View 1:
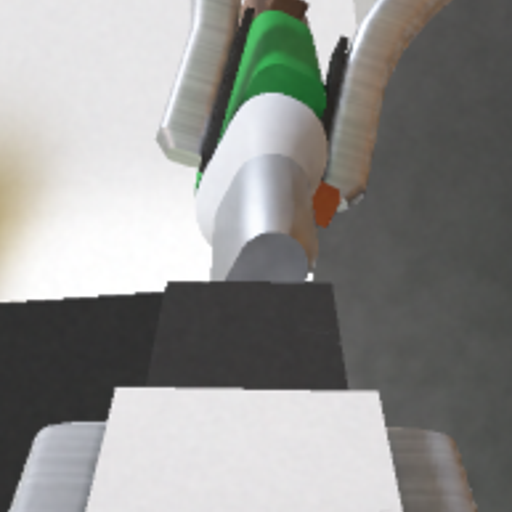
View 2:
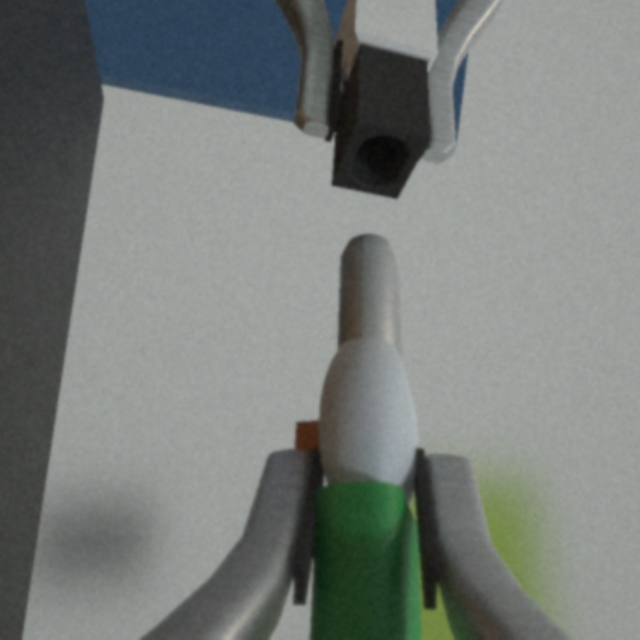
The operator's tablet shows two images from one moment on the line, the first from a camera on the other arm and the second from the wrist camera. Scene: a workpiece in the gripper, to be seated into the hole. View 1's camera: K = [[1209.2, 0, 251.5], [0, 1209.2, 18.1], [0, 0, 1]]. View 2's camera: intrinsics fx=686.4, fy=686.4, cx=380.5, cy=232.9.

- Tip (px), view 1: (263, 280)
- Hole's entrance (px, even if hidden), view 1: (247, 386)
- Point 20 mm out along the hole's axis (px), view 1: (249, 285)
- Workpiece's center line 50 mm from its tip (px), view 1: (259, 120)
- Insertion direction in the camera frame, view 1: [-0.01, 0.17, -0.98]
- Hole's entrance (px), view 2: (378, 163)
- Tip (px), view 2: (370, 253)
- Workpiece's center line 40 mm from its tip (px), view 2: (370, 521)
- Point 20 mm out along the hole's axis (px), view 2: (377, 259)
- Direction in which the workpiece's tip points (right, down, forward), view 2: [-0.01, -0.79, 0.61]
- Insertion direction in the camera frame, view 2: [0.01, -0.82, 0.58]
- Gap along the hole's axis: 19.6 mm
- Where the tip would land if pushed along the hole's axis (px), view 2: (372, 159)
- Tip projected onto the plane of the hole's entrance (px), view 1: (264, 378)
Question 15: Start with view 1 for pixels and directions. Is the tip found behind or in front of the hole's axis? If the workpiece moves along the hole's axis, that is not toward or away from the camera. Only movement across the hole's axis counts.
In front
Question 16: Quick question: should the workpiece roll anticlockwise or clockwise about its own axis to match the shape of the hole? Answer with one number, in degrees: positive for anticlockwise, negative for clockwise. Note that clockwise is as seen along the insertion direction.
-26
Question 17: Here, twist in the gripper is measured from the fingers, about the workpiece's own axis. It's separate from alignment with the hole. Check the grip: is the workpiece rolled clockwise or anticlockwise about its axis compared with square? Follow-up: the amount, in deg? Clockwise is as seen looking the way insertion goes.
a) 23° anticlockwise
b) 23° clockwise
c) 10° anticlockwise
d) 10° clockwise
c
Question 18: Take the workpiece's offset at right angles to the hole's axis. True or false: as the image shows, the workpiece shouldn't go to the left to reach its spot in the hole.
False
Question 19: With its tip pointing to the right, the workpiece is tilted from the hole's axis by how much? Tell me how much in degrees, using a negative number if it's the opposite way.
0
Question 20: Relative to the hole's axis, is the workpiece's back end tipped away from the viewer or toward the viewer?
Toward
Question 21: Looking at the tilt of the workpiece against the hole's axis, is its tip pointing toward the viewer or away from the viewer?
Away
